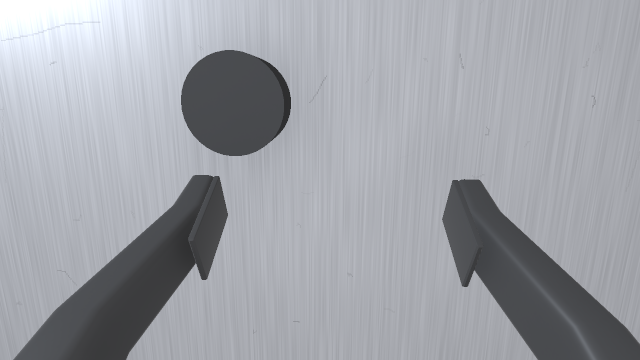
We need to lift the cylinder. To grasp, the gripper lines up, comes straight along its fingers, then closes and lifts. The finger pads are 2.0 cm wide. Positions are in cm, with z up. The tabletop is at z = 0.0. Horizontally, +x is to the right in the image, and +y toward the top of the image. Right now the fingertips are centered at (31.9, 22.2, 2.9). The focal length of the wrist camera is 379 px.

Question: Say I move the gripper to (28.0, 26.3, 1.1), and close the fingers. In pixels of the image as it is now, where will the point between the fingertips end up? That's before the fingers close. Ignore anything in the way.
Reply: (236, 85)

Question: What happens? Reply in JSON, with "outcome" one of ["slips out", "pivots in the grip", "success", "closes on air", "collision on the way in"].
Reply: {"outcome": "success"}

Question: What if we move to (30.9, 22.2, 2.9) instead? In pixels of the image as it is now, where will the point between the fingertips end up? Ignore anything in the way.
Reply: (305, 197)

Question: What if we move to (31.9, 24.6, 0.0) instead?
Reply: (335, 126)

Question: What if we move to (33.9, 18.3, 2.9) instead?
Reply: (384, 292)
